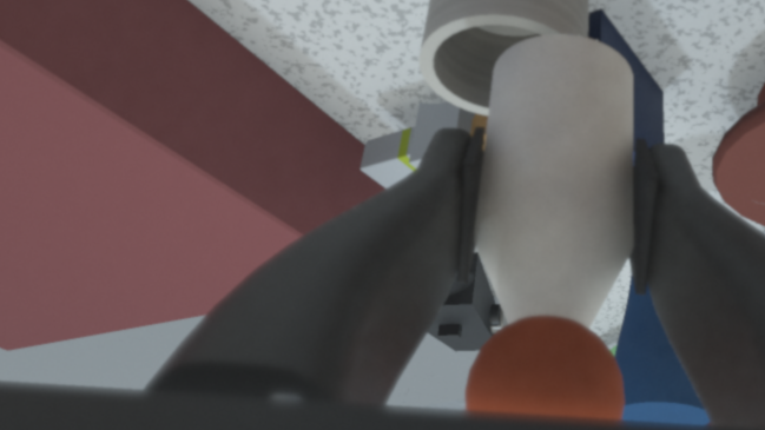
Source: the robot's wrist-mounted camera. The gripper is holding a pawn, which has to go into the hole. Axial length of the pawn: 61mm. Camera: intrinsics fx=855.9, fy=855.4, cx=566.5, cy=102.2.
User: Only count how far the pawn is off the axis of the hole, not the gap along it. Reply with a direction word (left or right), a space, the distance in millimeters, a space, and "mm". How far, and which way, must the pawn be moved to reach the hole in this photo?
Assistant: left 10 mm

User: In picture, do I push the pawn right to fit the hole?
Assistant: No

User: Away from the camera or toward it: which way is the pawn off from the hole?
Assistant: toward

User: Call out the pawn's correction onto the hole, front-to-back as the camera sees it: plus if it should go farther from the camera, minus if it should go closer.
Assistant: +1 mm
